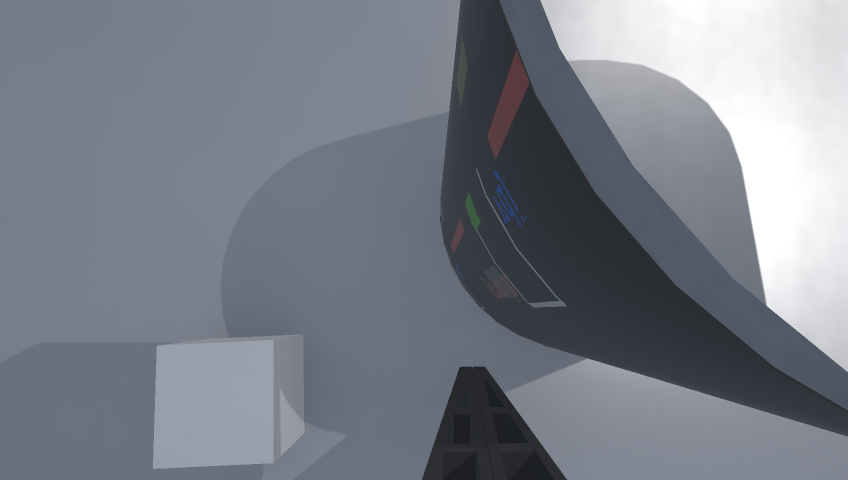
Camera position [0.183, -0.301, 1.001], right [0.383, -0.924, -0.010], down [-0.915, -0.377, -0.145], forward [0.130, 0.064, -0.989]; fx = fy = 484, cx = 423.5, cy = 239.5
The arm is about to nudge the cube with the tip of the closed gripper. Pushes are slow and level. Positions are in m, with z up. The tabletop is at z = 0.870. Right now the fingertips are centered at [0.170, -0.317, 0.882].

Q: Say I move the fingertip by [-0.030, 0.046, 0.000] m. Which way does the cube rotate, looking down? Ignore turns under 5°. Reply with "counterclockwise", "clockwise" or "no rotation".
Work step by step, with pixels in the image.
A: The push goes from [471, 388] to [242, 433].
In the image, it goes mostly left.
The center of mass is at [237, 393].
The push's line passes below the center of mass.
Pushing left, below the center of mass, turns it clockwise.
Answer: clockwise
